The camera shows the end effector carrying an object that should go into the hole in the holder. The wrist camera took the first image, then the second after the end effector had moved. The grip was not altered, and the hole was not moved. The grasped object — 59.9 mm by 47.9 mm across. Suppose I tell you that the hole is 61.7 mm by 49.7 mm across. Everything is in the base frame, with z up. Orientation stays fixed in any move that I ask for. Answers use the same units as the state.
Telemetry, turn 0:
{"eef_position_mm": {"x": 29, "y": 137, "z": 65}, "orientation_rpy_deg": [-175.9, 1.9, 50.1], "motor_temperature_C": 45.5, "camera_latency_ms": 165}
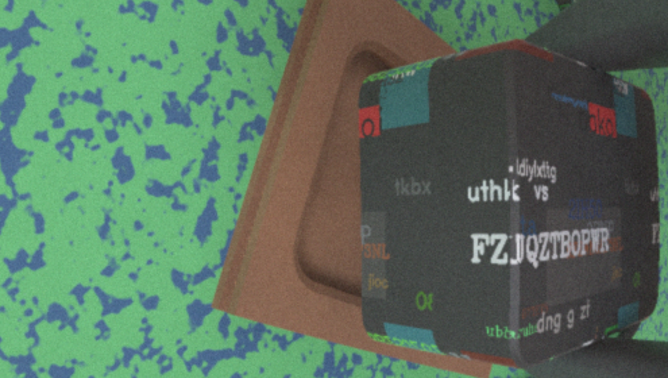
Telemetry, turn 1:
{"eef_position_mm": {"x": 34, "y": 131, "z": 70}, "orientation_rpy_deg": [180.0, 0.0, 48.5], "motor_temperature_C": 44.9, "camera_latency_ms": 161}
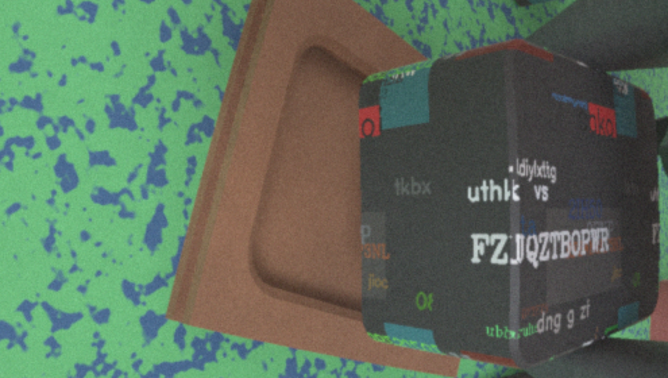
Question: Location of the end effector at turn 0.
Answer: {"x": 29, "y": 137, "z": 65}
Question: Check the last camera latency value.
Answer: 161 ms
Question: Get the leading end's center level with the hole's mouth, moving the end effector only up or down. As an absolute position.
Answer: {"x": 34, "y": 131, "z": 52}
